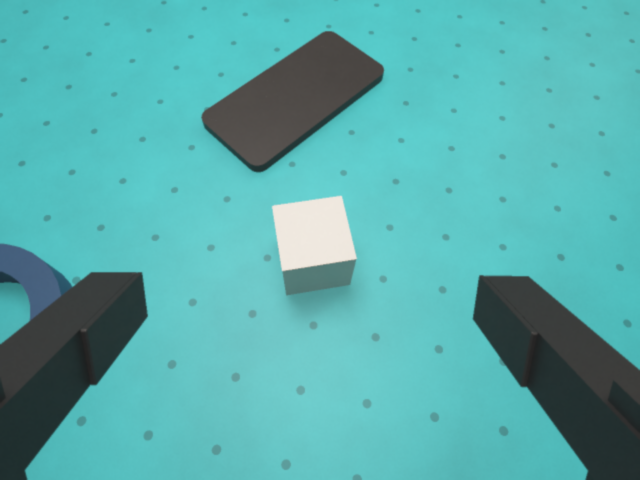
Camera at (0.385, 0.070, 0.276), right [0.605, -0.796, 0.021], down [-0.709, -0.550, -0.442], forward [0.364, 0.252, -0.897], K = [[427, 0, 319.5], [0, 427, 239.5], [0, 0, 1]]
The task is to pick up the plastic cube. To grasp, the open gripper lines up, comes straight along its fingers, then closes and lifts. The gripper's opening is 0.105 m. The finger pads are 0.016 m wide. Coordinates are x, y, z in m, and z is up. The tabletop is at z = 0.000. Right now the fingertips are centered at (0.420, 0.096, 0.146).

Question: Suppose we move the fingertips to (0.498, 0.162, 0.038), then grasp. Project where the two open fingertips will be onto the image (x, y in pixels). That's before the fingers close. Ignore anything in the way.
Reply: (224, 199) and (385, 201)

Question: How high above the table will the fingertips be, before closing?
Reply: 0.038 m

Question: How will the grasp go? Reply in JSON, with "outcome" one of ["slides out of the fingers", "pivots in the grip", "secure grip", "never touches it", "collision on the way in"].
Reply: {"outcome": "secure grip"}

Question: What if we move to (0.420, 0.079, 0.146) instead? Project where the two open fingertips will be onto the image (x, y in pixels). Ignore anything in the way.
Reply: (184, 327) and (524, 329)
